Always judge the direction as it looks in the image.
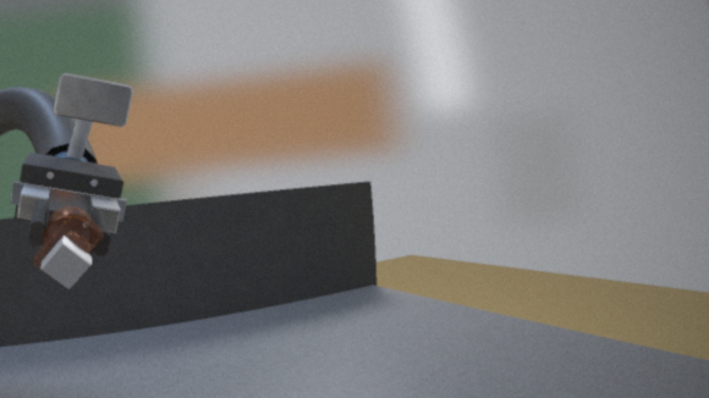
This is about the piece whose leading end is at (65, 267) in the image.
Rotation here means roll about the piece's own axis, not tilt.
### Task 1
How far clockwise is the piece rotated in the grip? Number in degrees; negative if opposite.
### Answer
29.0
